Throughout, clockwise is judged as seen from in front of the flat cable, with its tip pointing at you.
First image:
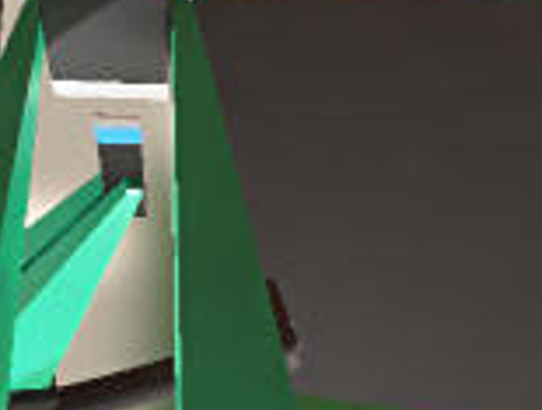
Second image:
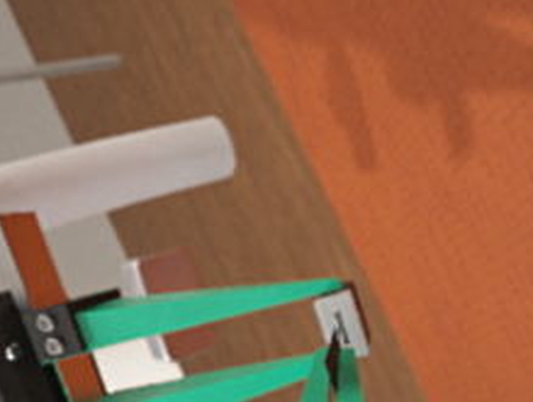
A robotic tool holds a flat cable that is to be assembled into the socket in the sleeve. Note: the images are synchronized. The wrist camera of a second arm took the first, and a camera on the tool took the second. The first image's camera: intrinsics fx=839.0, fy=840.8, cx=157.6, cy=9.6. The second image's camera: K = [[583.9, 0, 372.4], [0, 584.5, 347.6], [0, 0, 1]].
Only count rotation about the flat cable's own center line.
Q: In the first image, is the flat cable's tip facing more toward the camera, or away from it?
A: toward
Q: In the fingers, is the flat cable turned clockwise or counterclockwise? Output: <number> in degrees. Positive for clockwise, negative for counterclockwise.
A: 16
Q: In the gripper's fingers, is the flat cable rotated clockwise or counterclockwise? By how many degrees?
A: 16° clockwise
